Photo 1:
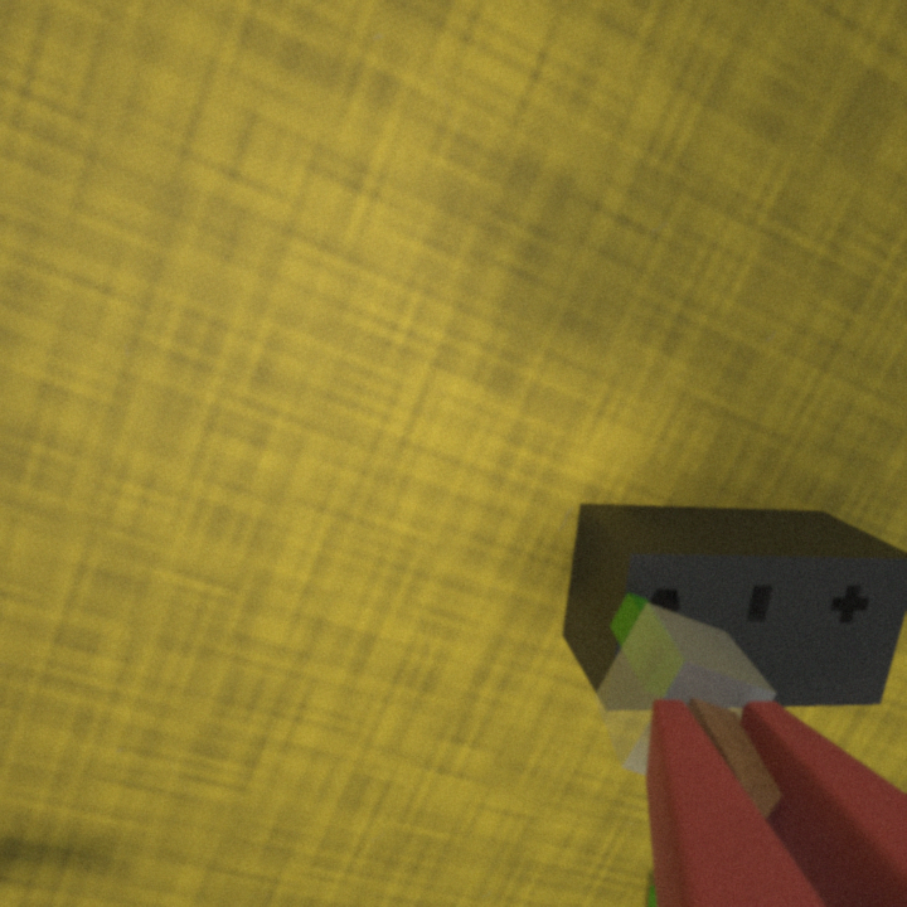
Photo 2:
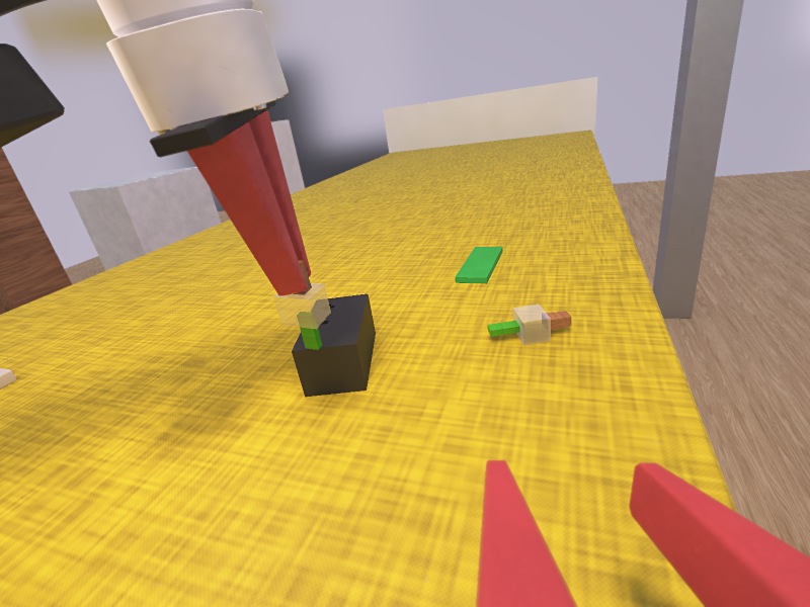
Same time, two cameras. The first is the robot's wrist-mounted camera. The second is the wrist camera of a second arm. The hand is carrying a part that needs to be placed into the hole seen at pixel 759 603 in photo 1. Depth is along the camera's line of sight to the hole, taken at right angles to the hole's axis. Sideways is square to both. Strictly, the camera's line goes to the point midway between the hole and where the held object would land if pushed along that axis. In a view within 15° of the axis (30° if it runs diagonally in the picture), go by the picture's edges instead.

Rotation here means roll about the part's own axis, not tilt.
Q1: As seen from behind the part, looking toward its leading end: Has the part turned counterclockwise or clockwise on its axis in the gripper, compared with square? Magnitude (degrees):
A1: 21 degrees clockwise
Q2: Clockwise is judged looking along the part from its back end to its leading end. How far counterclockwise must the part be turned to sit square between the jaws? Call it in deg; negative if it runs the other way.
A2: 21
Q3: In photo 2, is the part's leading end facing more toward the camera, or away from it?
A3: away
